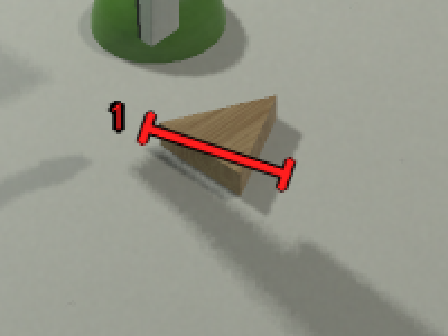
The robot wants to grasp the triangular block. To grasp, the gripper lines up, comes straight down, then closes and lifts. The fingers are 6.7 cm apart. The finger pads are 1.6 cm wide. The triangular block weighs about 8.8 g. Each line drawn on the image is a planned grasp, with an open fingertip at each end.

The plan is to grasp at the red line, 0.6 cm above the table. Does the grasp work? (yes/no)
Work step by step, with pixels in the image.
Open fingertips: (146, 128) and (285, 174)
Way in: clear.
The fingers overlap it by 0.6 cm from their tips.
Width at the pads: 4.4 cm
Once gripped, the pads press on it about 5° from head-on.
Weight: about 8.8 g
Center of mass: (225, 141), 0.9 cm horizontally from the middle of where it's gripped
The pads can hold that.
Answer: yes
